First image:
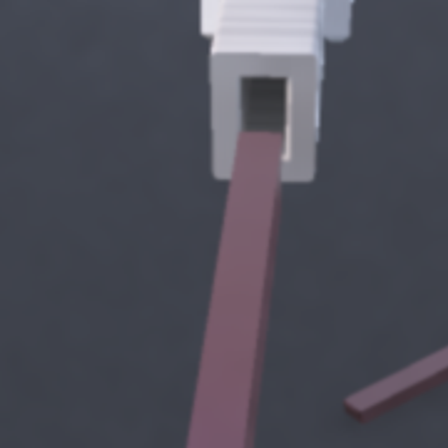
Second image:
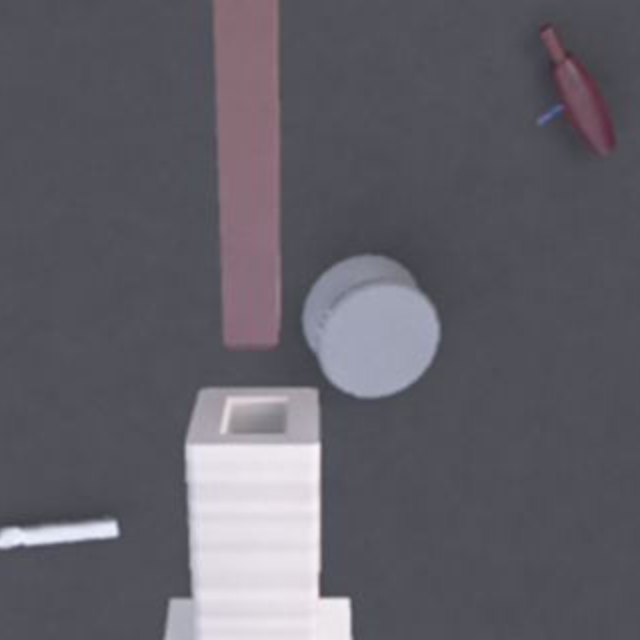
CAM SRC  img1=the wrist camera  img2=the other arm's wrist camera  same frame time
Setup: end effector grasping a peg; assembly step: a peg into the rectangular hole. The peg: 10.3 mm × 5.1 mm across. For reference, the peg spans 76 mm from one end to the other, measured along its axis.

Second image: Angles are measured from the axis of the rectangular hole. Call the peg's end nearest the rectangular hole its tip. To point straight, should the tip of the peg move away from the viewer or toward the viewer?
toward
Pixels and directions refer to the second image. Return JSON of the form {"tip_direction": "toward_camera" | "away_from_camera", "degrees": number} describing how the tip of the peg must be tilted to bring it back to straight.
{"tip_direction": "toward_camera", "degrees": 3}
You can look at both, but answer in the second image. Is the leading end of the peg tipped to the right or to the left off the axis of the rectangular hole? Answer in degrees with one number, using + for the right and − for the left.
0
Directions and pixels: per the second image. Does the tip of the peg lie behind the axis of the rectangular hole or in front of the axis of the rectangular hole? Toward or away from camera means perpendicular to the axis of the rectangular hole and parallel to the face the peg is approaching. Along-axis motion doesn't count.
behind
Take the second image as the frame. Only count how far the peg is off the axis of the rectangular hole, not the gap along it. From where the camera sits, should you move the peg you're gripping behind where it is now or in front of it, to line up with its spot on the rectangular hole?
In front
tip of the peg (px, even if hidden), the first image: [260, 167]
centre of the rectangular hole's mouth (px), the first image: [263, 119]
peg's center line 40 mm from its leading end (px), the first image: [230, 382]
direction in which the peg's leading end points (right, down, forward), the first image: [0.11, -0.70, 0.70]
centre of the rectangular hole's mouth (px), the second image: [255, 415]
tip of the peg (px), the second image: [253, 334]
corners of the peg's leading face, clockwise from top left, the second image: [237, 320], [272, 320], [270, 349], [232, 348]
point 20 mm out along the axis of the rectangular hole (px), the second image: [251, 209]
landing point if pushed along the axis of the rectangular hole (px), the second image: [254, 410]
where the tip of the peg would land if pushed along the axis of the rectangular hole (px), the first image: [265, 130]
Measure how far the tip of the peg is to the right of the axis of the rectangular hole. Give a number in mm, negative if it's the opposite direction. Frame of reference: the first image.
0.4
